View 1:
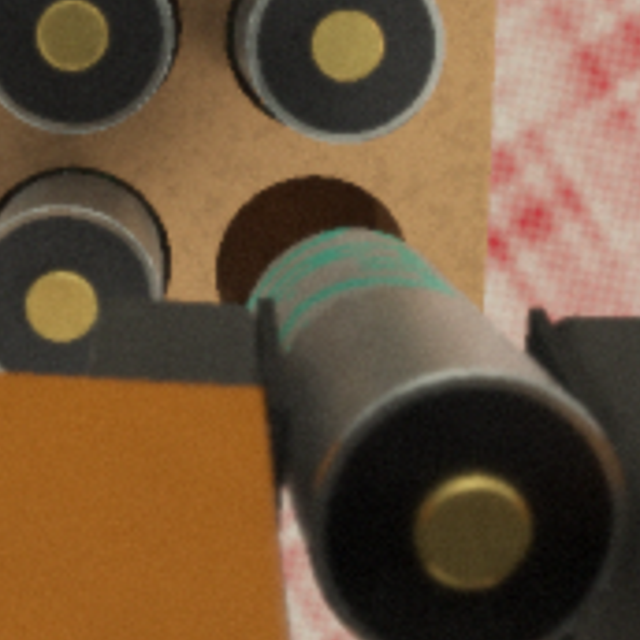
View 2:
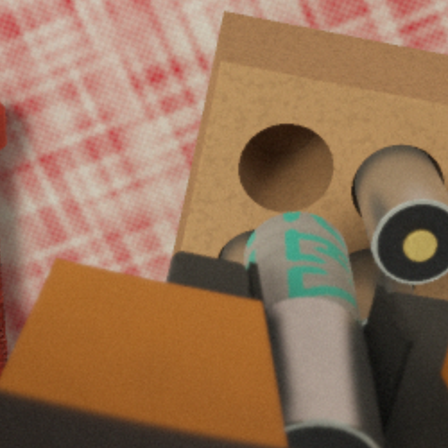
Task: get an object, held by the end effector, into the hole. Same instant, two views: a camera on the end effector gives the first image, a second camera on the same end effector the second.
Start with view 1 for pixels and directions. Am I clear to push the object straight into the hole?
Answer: Yes. It's lined up and straight, so guide it straight in.
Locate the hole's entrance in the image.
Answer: (312, 271)
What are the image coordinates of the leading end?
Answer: (349, 333)
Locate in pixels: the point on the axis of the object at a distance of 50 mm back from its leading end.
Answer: (470, 527)
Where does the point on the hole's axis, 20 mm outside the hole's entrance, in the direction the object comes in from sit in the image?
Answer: (332, 309)
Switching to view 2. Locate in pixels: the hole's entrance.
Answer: (286, 168)
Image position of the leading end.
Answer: (295, 258)
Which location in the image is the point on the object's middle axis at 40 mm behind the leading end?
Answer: (309, 422)
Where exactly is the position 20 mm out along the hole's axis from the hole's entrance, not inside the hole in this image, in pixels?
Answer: (292, 216)
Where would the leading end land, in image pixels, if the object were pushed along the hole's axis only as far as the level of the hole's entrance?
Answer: (285, 171)
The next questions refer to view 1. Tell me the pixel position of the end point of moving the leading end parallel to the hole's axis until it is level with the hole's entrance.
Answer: (313, 265)
